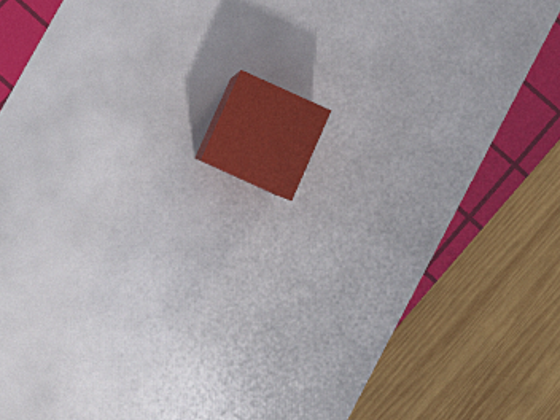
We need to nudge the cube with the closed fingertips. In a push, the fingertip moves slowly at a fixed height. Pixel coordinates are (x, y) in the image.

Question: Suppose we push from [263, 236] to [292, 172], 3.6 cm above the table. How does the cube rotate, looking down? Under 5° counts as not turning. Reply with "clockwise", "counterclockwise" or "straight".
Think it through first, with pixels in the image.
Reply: In the image, it goes mostly up.
The center of mass is at [259, 135].
The push's line passes right of the center of mass.
Pushing up, right of the center of mass, turns it counterclockwise.
Answer: counterclockwise
